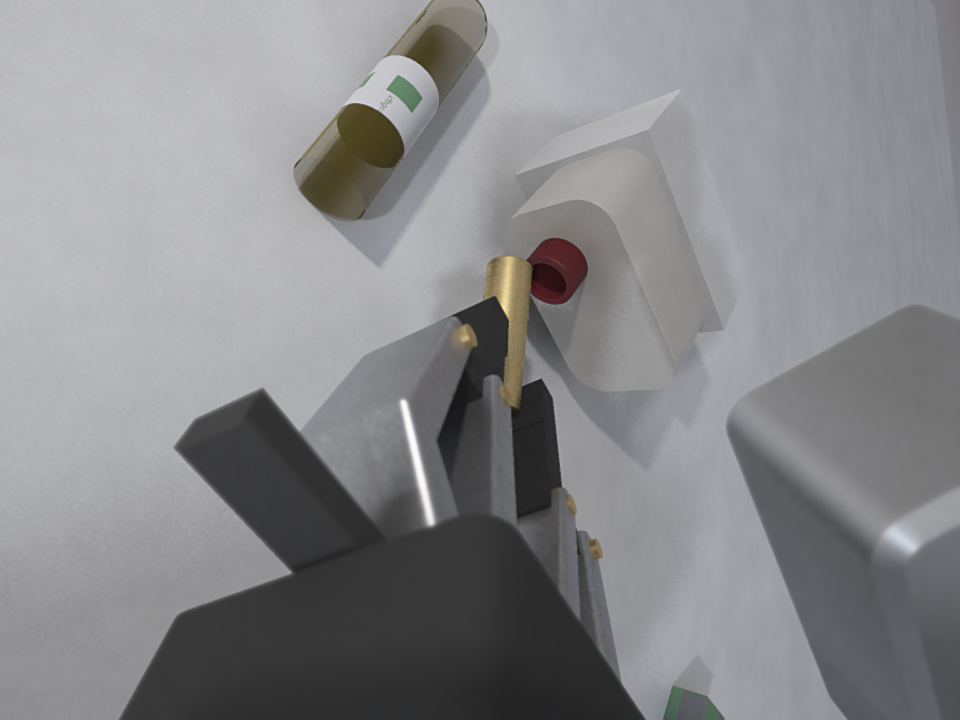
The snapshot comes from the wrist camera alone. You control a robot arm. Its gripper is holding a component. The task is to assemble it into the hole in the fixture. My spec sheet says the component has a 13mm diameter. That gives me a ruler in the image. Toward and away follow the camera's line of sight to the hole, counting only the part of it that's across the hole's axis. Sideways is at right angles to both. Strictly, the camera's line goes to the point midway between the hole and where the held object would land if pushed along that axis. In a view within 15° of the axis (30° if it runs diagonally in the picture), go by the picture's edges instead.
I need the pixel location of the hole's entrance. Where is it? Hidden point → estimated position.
[546, 281]
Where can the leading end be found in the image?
[509, 265]
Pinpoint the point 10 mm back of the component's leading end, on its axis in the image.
[506, 297]
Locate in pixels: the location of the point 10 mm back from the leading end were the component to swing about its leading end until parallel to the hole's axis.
[492, 285]
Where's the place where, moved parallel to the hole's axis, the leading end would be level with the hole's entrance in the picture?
[531, 240]
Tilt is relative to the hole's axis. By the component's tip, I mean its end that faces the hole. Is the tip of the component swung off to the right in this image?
No.
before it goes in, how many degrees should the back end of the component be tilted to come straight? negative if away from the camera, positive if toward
+14°
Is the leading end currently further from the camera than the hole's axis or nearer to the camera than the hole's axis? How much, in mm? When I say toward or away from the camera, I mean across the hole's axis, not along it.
9 mm nearer
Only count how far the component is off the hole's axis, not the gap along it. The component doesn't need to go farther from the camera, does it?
Yes, it does.
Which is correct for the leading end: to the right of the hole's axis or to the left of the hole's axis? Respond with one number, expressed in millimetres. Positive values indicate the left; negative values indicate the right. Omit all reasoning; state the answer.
+11
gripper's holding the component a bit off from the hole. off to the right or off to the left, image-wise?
to the left
